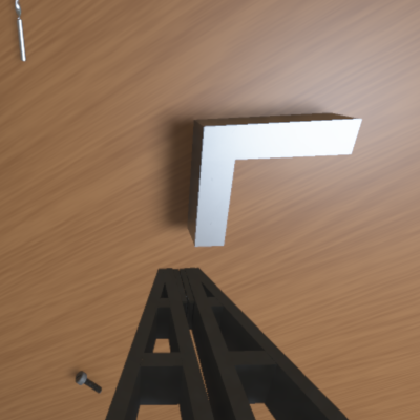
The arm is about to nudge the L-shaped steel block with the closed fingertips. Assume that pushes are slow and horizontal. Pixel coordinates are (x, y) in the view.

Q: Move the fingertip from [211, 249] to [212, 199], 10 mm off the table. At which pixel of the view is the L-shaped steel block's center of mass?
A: [242, 162]

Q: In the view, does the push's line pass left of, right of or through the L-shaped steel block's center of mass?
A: Left of it

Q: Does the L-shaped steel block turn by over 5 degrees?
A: Yes
